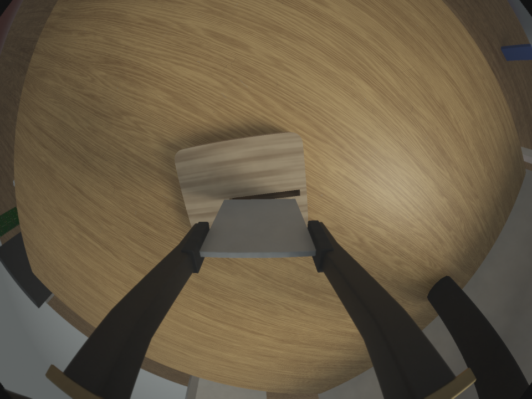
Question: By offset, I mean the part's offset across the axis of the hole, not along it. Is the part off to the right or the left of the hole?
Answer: It's off to the left.

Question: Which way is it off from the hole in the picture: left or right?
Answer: Left

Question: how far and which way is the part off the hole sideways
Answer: 4.3 mm left

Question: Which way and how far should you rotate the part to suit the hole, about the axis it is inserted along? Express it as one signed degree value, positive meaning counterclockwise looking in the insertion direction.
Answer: +7°

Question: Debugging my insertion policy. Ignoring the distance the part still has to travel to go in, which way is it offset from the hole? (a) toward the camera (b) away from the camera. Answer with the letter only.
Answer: b

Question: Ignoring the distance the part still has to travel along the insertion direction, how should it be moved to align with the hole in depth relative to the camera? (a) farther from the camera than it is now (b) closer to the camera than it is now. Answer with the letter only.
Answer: b

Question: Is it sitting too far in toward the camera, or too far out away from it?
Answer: Too far out away from it
